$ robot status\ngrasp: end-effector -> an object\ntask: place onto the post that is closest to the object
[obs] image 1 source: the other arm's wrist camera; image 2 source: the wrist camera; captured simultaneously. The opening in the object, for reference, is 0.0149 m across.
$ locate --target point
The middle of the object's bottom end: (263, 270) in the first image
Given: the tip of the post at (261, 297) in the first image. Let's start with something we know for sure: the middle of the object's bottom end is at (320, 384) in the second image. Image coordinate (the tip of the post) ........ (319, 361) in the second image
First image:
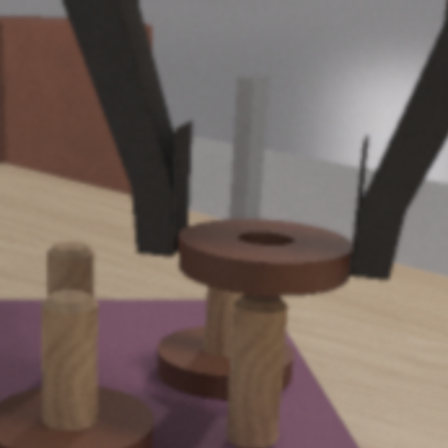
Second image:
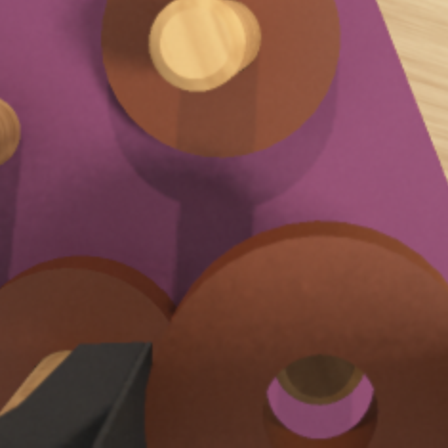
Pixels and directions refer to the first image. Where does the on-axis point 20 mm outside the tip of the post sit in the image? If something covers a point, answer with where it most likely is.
(267, 223)
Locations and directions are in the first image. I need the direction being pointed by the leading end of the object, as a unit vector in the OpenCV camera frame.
[-0.05, 0.94, 0.34]
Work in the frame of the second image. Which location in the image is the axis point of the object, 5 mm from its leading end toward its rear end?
(320, 400)
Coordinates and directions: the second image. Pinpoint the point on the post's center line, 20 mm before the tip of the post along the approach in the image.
(320, 428)
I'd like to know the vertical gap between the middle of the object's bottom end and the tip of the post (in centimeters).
0.74
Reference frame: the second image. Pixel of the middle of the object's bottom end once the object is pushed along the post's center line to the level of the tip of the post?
(320, 362)
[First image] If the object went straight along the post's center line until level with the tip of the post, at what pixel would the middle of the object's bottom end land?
(261, 297)
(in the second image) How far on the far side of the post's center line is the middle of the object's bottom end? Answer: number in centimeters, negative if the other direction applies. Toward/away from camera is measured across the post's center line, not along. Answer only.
+0.01
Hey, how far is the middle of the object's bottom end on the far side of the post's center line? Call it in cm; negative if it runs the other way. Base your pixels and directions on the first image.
-0.01
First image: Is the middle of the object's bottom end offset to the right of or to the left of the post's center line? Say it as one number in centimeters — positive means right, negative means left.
0.00
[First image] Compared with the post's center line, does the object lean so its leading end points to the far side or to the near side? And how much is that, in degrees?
0°
